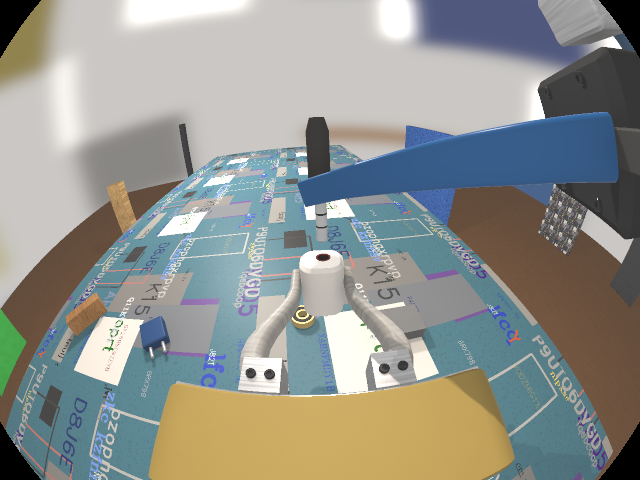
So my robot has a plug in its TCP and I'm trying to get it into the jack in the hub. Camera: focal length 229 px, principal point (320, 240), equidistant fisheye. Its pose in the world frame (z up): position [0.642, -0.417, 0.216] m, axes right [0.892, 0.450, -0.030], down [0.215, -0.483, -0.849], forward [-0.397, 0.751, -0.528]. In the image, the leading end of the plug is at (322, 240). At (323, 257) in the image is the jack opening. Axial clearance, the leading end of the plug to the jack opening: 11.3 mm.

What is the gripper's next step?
It's lined up and straight, so guide it straight in.
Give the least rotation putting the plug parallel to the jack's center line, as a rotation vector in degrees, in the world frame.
[0, 0, 0]
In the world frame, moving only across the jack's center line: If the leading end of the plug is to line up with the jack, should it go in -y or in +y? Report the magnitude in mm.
0.0 mm
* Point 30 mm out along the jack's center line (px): (321, 210)
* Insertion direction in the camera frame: [0.05, 0.89, 0.46]
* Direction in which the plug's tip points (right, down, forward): [0.05, 0.89, 0.46]
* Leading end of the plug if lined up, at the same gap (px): (322, 240)
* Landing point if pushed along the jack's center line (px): (323, 257)
